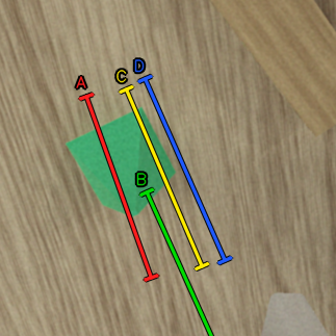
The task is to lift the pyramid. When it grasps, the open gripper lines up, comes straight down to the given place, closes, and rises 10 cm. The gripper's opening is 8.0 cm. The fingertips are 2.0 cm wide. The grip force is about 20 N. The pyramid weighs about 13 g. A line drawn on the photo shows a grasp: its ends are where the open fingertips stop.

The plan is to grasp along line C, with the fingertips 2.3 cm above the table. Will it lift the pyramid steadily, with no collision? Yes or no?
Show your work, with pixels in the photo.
Open fingertips: [126, 89] and [202, 266]
Way in: clear.
The fingers overlap it by 1.0 cm from their tips.
Width at the pads: 1.4 cm
Once gripped, the pads press on it about 20° from head-on.
Weight: about 13 g
Center of mass: [124, 171], 0.5 cm horizontally from the middle of where it's gripped
The pads can hold that.
Answer: Yes
